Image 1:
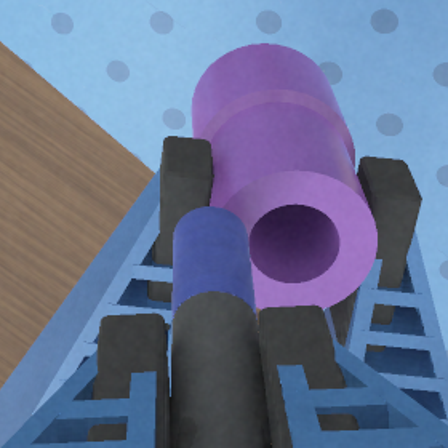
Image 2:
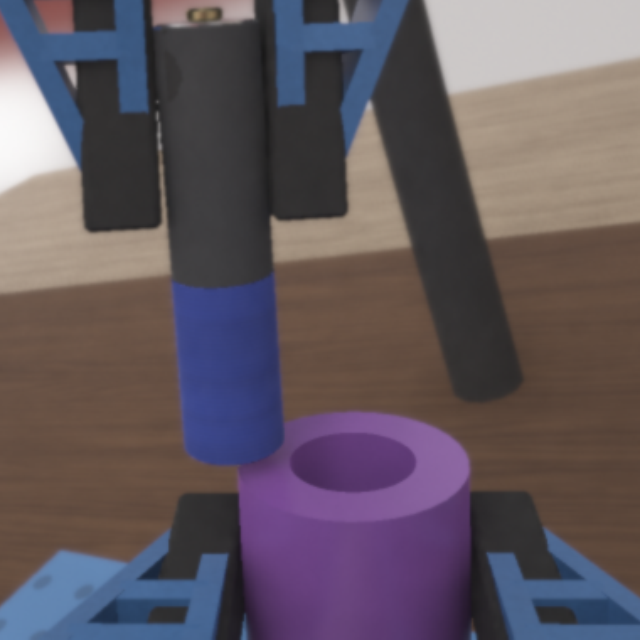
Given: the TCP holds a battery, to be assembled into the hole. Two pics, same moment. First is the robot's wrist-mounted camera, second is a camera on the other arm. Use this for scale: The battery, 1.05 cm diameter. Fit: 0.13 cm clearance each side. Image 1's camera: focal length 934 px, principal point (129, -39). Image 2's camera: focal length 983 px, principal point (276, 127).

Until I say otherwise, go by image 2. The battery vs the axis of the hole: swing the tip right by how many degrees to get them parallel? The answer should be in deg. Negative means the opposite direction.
-1.2
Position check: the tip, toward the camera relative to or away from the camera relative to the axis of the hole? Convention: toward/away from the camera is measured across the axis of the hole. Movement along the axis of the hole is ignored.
away
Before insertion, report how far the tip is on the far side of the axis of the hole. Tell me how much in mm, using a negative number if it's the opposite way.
1.4
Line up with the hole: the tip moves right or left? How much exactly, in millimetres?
12.1 mm right
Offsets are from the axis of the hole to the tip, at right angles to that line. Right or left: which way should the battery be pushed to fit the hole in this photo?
It should be pushed to the right.
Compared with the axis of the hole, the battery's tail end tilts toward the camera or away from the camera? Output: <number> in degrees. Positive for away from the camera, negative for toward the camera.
-1.1
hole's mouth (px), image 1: (293, 244)
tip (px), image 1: (210, 237)
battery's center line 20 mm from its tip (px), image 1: (215, 334)
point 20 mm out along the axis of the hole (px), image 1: (316, 339)
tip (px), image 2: (234, 443)
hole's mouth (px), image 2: (352, 460)
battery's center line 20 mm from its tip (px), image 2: (221, 258)
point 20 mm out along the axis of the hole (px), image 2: (346, 272)
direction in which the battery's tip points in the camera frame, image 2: [0.06, 0.99, 0.15]
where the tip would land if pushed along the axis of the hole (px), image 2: (235, 458)
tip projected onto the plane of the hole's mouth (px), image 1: (209, 230)
